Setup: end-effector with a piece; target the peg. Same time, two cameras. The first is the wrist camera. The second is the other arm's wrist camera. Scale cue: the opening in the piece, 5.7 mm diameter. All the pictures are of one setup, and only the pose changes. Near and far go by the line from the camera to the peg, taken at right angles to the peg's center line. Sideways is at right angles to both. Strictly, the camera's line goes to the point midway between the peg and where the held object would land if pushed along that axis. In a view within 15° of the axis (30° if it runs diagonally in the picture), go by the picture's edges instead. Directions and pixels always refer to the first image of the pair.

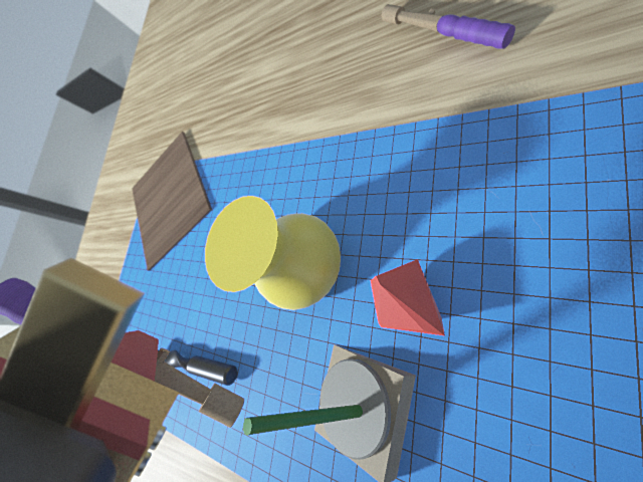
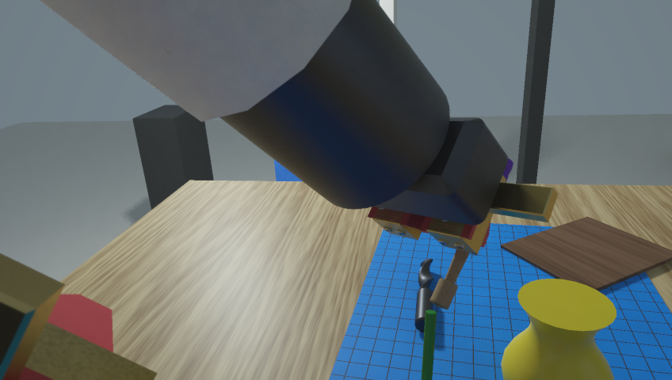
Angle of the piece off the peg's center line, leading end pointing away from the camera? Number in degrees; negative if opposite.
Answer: -20
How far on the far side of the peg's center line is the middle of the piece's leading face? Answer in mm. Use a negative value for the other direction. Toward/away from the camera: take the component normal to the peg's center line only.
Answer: +2
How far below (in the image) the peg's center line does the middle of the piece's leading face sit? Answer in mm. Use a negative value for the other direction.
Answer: -4
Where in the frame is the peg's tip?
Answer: [247, 426]
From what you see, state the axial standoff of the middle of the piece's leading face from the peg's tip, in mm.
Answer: 3 mm

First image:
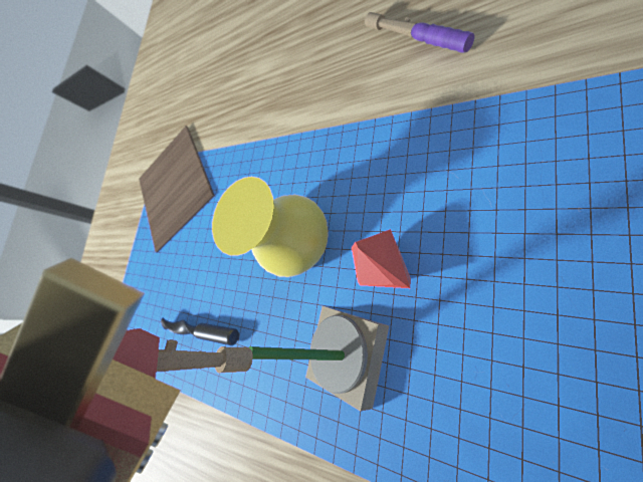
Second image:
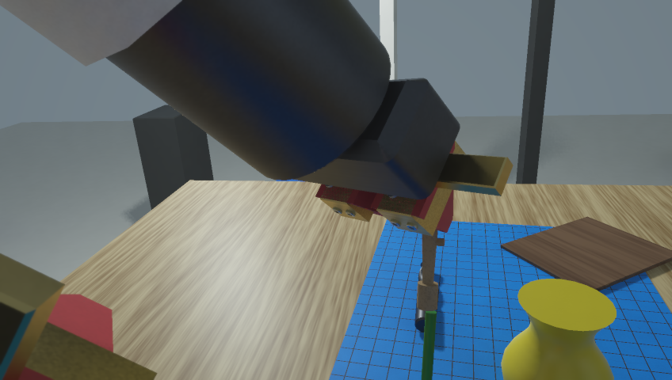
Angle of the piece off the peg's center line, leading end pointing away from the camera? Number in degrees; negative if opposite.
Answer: -1
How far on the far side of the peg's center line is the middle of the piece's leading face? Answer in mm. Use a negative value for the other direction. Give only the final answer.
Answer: -3
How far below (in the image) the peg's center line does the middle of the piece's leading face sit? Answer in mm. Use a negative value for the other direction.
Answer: +3
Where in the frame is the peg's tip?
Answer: [249, 352]
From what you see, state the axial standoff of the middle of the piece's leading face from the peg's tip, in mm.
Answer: 3 mm

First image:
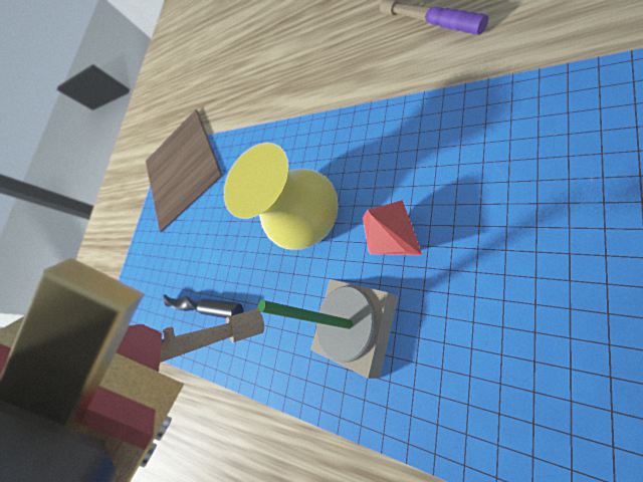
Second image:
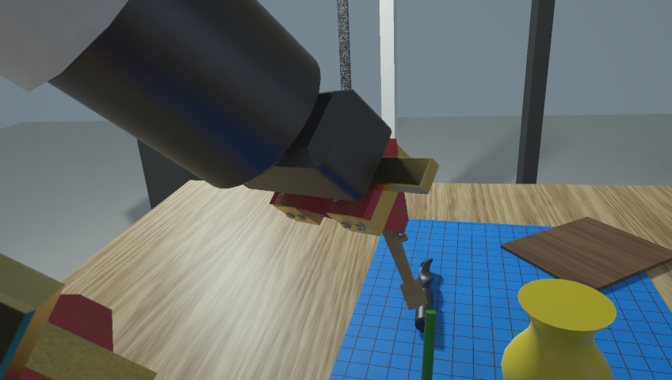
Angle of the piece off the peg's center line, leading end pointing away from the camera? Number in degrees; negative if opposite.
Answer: -18
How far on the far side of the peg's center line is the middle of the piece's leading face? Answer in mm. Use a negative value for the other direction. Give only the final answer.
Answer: -8
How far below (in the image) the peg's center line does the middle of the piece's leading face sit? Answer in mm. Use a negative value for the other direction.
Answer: +6
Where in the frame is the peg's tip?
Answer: [261, 306]
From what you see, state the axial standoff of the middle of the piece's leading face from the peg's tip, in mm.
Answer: 5 mm

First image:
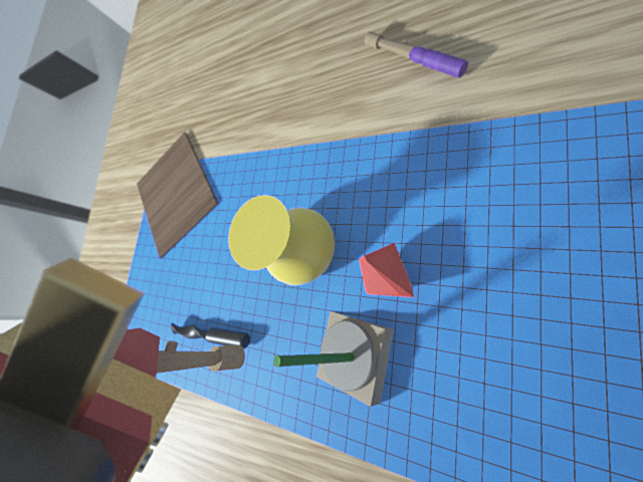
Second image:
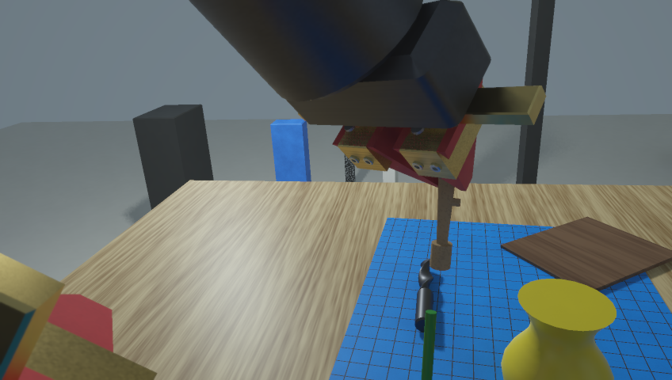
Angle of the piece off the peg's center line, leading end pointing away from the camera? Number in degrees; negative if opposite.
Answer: +6
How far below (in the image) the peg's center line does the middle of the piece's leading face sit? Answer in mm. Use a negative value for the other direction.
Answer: -3
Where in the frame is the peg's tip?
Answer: [276, 361]
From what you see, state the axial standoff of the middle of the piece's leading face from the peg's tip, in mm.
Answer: 22 mm
